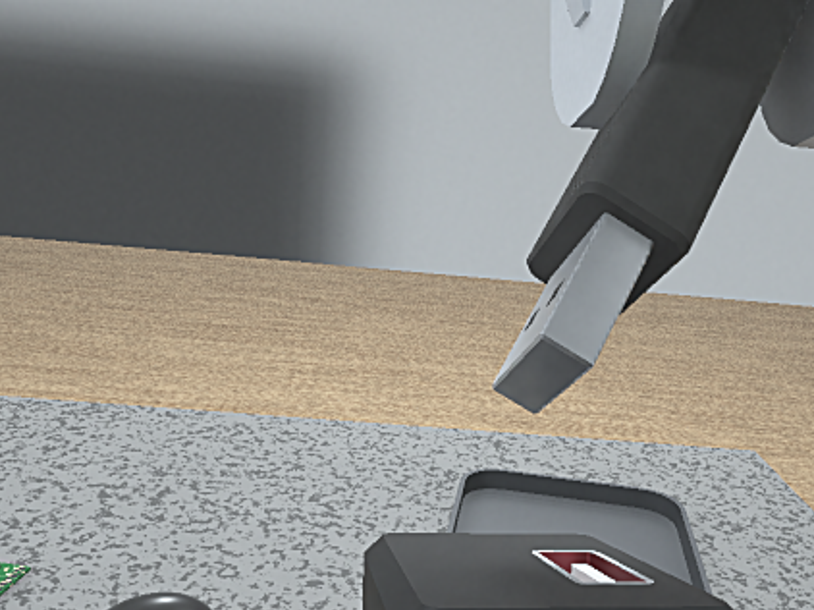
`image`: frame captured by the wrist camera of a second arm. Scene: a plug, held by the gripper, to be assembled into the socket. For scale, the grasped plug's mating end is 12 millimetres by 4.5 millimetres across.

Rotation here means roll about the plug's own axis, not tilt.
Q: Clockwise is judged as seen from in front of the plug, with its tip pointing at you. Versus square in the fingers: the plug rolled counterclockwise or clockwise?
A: clockwise
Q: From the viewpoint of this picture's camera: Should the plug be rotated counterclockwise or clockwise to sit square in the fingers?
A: counterclockwise
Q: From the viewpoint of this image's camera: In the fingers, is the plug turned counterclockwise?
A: no
